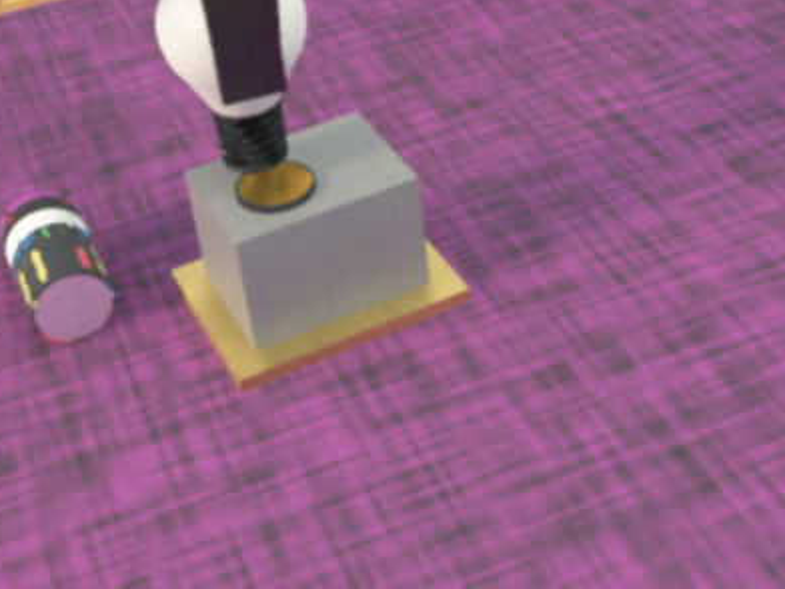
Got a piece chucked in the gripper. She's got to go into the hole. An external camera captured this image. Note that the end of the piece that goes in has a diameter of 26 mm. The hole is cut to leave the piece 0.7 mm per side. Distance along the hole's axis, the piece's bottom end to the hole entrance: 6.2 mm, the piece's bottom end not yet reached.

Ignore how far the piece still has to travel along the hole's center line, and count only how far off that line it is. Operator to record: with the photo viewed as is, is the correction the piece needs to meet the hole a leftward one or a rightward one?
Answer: Rightward

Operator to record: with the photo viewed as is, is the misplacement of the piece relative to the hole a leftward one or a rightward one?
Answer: Leftward

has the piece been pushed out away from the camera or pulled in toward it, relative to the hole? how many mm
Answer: pushed out away from the camera, 11 mm

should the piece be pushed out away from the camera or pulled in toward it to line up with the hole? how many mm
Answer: pulled in toward the camera, 11 mm

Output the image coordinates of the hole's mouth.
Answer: (275, 183)

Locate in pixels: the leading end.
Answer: (255, 156)

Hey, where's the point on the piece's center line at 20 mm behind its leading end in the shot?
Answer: (247, 111)

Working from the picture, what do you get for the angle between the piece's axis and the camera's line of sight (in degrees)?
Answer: 57°

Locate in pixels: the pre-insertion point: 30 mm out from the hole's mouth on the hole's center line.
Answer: (263, 115)

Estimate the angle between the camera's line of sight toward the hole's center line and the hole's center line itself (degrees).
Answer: 56°
